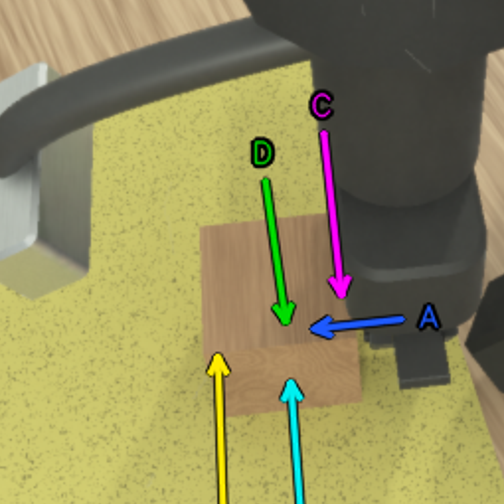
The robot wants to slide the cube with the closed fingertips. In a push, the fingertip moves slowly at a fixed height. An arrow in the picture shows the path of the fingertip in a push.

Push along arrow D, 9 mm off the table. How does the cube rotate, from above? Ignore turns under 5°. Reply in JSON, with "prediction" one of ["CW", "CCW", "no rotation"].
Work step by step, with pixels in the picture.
The push goes from [265, 180] to [285, 321].
In the picture, it goes mostly down.
The center of mass is at [282, 315]. Projected to the push's height, it's at [286, 337].
The push's line passes through the center of mass.
Pushing down, through the center of mass, slides it with almost no turn.
Answer: {"prediction": "no rotation"}
